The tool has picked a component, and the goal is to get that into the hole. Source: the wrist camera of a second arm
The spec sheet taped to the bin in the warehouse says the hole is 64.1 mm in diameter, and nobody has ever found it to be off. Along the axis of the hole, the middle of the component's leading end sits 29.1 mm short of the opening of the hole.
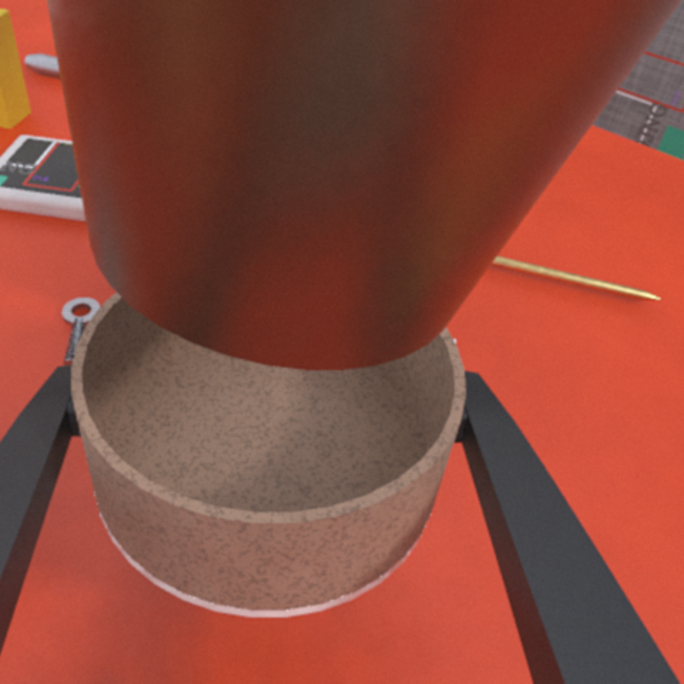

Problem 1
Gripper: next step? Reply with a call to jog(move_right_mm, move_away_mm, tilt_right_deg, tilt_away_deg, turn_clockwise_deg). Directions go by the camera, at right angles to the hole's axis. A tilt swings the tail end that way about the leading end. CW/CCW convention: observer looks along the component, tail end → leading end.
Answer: jog(-0.7, 8.2, -9, -3, 0)
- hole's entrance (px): (268, 356)
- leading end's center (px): (277, 245)
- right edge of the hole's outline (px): (452, 363)
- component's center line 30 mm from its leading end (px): (329, 20)
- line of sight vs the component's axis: 59 degrees
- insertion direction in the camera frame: [-0.02, 0.74, 0.68]
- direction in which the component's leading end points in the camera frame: [-0.18, 0.76, 0.63]
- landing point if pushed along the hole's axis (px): (271, 390)
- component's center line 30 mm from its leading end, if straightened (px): (287, 20)
